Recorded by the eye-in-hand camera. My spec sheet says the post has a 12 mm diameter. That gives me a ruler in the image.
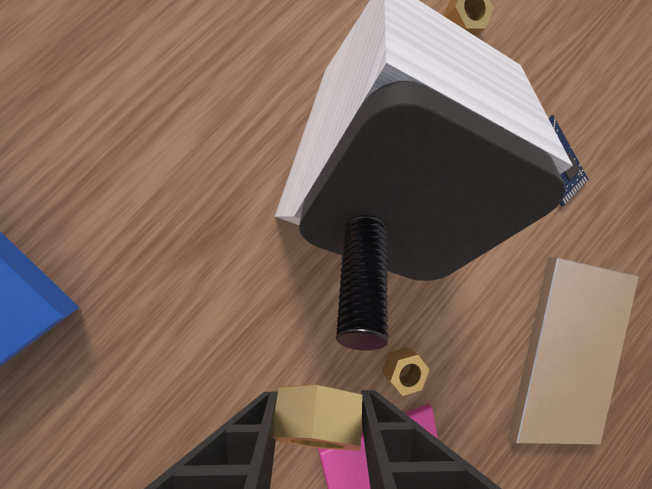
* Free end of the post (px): (361, 342)
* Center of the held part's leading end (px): (322, 395)
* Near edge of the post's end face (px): (363, 332)
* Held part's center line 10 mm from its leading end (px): (317, 443)
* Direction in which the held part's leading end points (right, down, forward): [0.10, -0.81, 0.58]
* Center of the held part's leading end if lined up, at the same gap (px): (360, 384)
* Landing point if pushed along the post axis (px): (325, 357)
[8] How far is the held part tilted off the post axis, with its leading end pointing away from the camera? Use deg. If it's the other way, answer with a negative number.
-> 0
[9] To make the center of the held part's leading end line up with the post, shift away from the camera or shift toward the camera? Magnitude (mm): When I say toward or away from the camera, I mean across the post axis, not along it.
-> Toward, 14 mm
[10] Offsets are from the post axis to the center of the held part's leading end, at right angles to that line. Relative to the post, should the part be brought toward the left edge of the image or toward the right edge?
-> It should be brought toward the right edge.
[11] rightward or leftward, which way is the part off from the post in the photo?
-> leftward
